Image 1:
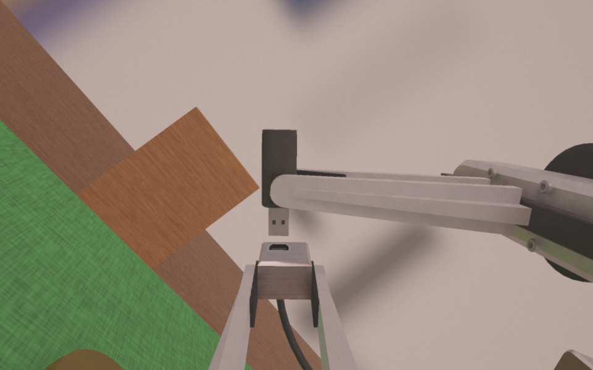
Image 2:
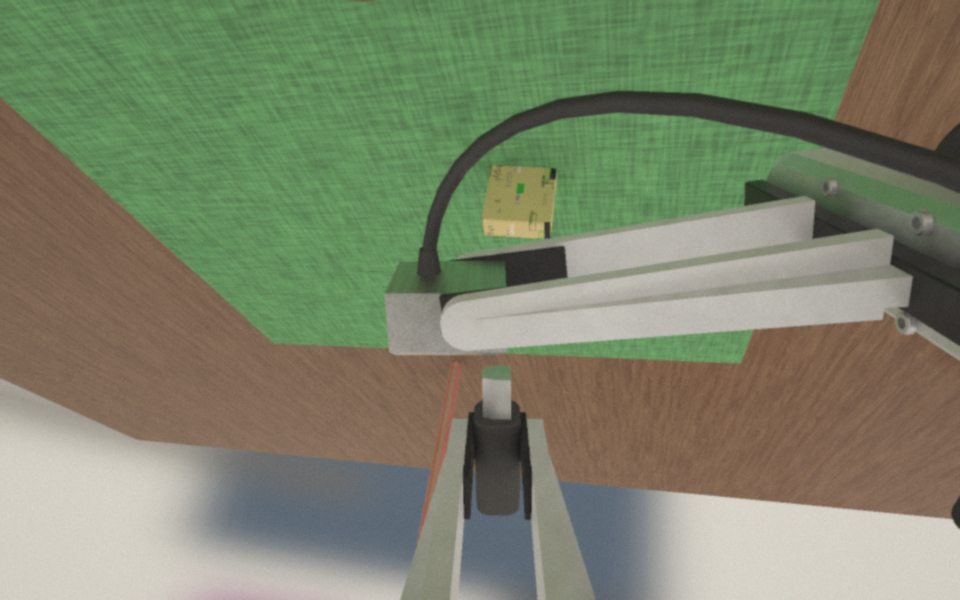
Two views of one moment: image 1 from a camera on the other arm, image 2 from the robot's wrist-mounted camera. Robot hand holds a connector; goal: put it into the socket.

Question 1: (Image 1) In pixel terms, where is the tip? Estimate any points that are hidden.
(278, 233)
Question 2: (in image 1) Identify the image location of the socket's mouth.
(278, 247)
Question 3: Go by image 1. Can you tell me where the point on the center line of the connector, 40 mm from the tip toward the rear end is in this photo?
(279, 133)
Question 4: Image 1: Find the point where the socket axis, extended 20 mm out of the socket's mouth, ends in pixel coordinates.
(279, 204)
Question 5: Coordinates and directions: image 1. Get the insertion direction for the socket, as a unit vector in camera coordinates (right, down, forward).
[-0.02, 0.98, 0.17]
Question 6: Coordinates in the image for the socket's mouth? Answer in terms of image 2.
(432, 331)
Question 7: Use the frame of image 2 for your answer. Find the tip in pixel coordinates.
(496, 372)
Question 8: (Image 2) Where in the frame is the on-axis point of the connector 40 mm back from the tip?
(498, 494)
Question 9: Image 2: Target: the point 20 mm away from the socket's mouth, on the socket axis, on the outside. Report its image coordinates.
(435, 399)
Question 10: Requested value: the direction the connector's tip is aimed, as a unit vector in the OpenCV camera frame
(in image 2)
[-0.02, -0.92, -0.38]
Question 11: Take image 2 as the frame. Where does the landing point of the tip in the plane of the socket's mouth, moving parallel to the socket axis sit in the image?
(496, 331)
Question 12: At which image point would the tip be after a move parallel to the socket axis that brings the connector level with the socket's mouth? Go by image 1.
(278, 260)
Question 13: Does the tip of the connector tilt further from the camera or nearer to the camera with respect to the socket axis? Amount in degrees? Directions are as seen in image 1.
0 deg
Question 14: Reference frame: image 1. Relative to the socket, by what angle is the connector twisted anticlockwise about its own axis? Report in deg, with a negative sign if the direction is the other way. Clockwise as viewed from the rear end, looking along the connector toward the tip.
0
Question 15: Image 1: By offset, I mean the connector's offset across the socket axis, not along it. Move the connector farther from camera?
Yes
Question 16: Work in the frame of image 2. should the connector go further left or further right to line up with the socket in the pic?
further left
